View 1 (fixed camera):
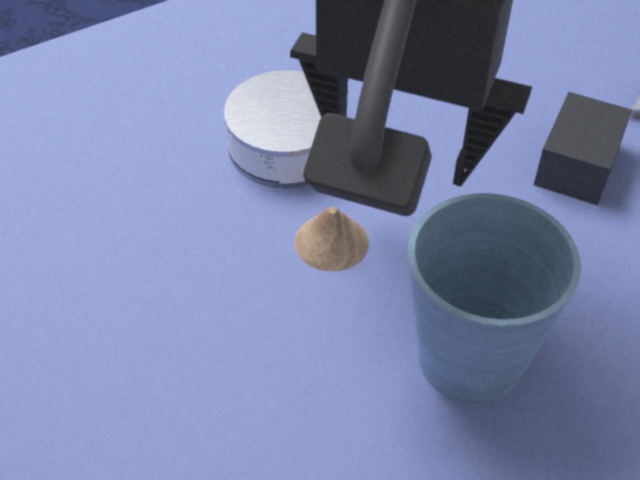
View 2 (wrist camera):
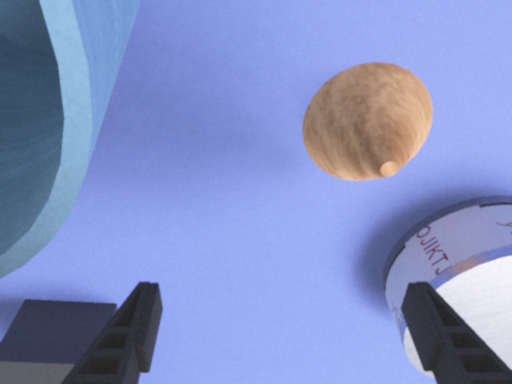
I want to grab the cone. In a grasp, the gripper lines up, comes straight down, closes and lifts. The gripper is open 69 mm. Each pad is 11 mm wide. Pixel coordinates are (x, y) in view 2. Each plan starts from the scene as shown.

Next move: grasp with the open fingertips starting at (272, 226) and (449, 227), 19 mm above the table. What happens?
A finger hits the can on the way in.

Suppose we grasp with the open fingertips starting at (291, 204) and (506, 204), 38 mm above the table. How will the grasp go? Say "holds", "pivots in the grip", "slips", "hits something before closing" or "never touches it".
never touches it
